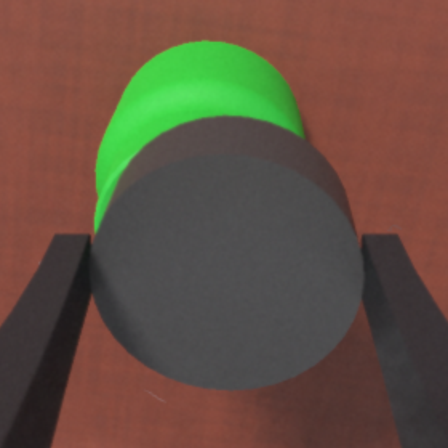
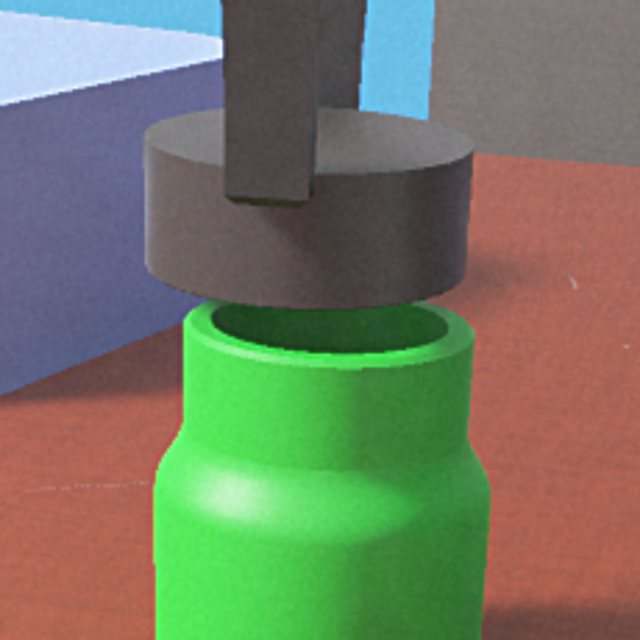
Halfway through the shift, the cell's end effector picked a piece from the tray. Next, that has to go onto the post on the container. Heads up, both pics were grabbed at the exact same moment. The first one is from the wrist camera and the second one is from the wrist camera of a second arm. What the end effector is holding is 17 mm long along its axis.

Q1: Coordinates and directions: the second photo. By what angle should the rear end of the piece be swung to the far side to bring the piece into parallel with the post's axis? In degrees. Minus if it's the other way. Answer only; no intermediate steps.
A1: 1
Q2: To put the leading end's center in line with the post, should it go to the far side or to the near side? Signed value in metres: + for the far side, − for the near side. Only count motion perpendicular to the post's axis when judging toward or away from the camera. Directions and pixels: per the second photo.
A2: -0.0066
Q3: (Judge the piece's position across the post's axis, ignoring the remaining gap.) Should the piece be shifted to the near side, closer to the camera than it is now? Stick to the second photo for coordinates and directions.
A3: Yes
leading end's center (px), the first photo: [229, 228]
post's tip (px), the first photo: [197, 233]
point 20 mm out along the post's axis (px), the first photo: [190, 294]
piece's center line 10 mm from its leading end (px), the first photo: [227, 258]
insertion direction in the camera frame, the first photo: [0.02, -0.39, 0.92]
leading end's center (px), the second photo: [306, 267]
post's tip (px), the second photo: [329, 321]
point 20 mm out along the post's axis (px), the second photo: [335, 166]
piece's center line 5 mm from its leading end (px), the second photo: [306, 229]
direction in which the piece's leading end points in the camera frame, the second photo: [-0.03, 0.87, 0.50]
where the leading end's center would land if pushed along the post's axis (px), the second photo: [304, 308]
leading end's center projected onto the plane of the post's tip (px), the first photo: [230, 214]
